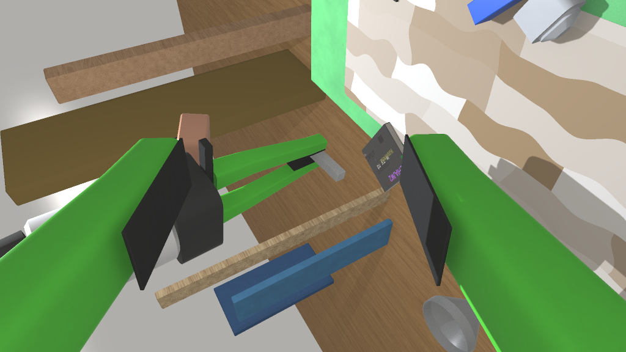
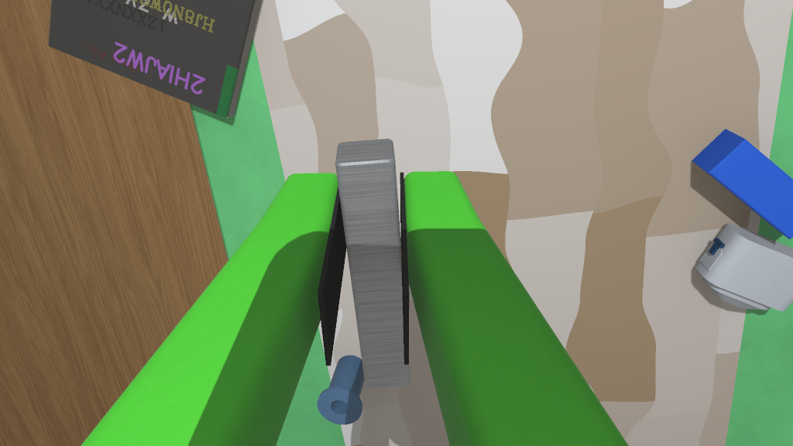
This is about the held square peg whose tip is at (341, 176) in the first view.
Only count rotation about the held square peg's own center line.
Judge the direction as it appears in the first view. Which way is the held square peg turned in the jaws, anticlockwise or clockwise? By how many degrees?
2° clockwise
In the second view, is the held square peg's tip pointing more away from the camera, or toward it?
away
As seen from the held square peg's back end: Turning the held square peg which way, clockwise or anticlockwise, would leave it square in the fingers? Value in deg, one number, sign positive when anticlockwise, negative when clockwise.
-2
